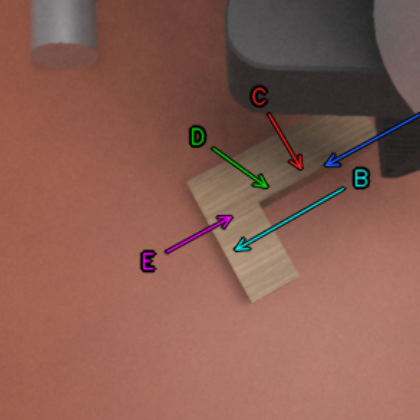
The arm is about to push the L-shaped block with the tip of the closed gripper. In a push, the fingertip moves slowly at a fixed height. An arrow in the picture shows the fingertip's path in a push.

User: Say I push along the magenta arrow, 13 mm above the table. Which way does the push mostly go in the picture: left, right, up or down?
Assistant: right

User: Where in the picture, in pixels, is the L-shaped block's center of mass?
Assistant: (274, 191)

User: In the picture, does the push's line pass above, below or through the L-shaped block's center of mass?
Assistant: Through it

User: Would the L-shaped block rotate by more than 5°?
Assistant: No
